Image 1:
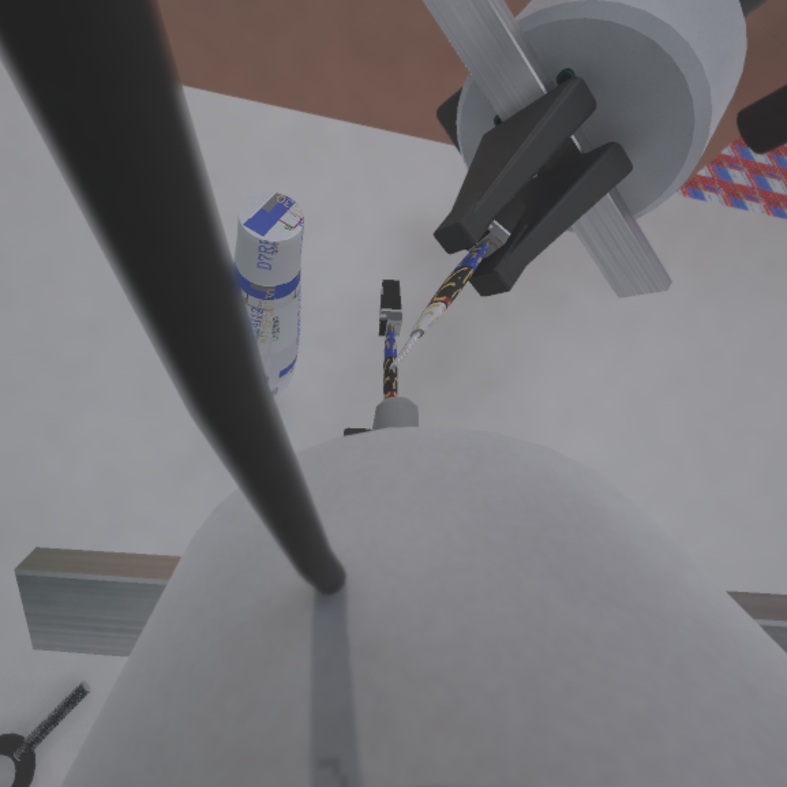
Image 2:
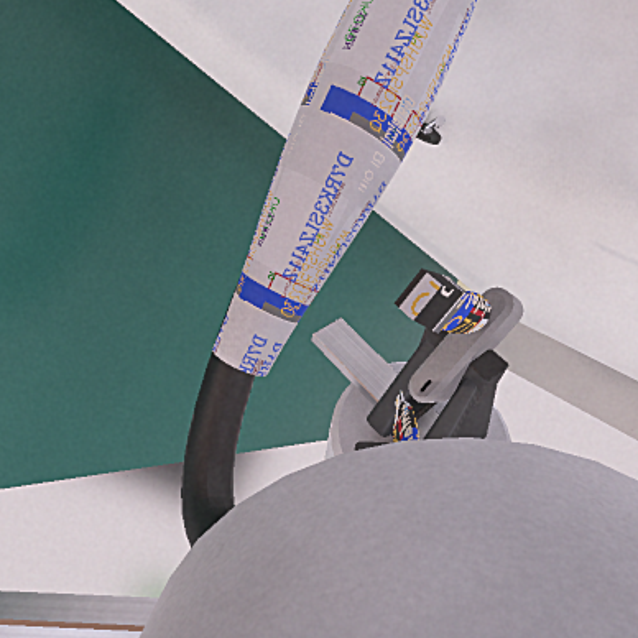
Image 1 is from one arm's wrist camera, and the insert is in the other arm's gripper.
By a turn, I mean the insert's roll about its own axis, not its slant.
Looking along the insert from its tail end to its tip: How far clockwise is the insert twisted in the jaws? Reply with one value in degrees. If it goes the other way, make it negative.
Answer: 16.0

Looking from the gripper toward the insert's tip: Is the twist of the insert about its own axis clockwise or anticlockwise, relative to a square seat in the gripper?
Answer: clockwise

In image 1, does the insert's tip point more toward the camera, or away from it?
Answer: toward
